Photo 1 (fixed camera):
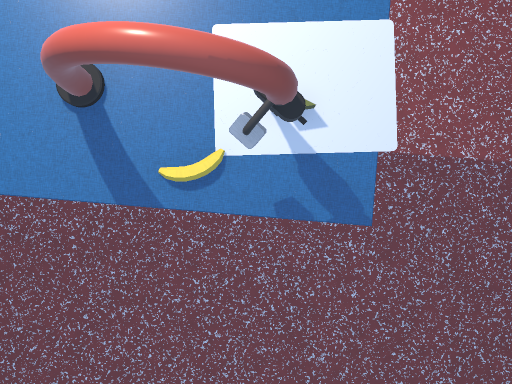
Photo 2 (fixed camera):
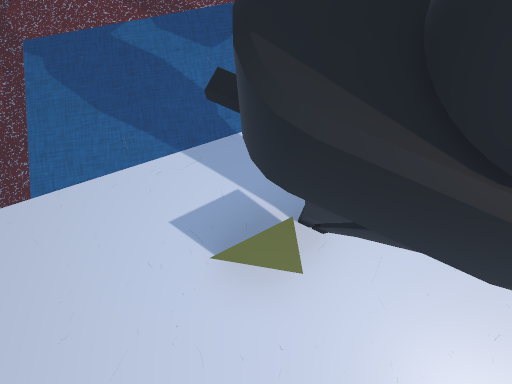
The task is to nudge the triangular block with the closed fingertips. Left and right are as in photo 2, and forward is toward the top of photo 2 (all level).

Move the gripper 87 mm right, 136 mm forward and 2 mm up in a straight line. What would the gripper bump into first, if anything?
The banana
